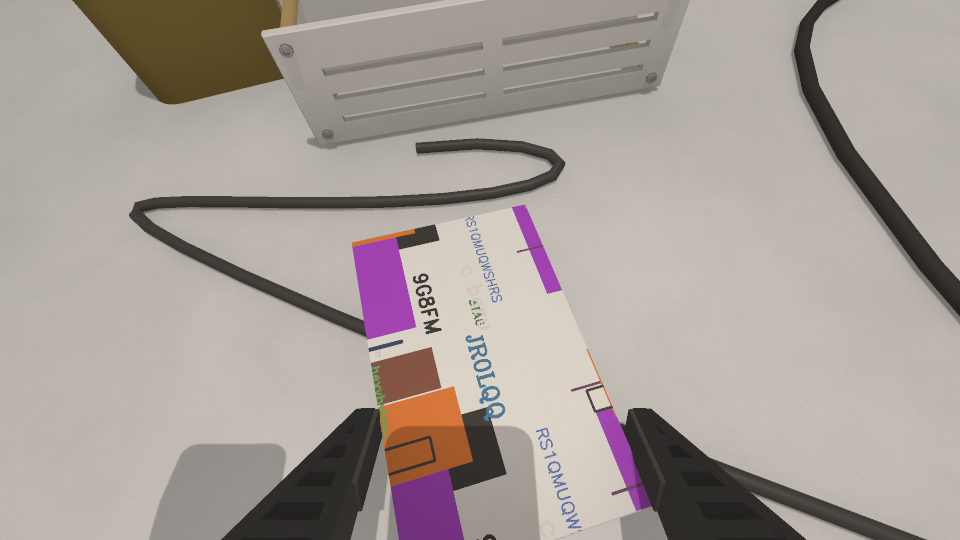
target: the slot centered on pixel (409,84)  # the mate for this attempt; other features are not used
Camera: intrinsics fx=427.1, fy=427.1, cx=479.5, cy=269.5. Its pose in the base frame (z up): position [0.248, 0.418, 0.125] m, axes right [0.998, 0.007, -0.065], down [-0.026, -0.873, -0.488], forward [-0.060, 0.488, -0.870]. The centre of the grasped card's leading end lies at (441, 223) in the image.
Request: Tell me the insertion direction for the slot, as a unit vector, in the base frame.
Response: [-0.18, 0.98, 0.00]

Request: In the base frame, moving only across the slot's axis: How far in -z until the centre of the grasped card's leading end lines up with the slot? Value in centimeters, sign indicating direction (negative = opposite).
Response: -0.32

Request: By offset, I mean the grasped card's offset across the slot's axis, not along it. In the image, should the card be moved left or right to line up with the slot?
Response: Left

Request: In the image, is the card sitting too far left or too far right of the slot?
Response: Right

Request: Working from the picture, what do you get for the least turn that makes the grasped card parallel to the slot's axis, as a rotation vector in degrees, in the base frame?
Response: [0, 0, -6]
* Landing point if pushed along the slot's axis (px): (419, 90)

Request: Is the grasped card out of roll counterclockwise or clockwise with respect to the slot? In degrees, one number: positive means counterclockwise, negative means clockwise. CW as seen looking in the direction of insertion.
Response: -5

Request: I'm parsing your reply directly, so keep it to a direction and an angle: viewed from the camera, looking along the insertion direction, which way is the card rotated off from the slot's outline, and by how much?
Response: clockwise 5°
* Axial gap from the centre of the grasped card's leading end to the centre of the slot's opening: 6.24 cm
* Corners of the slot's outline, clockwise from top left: (332, 94), (484, 67), (484, 75), (335, 101)

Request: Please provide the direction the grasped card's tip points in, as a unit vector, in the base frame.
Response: [-0.28, 0.96, 0.00]

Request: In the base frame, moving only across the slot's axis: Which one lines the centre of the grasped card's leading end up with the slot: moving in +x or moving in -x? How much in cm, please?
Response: -x, 0.32 cm
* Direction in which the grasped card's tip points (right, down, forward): [-0.27, -0.83, 0.49]
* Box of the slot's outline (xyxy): [332, 67, 484, 101]
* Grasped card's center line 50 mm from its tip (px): (487, 380)

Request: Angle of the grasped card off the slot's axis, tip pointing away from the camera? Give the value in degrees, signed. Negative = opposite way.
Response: 1

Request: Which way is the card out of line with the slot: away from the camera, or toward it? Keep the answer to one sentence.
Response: It is out of line away from the camera.

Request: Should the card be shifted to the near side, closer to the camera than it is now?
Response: Yes
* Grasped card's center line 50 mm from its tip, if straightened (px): (466, 385)

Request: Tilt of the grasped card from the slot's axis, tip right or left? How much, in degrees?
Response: Left, 6°

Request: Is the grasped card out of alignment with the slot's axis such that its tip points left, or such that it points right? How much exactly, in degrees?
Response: Left, 6°
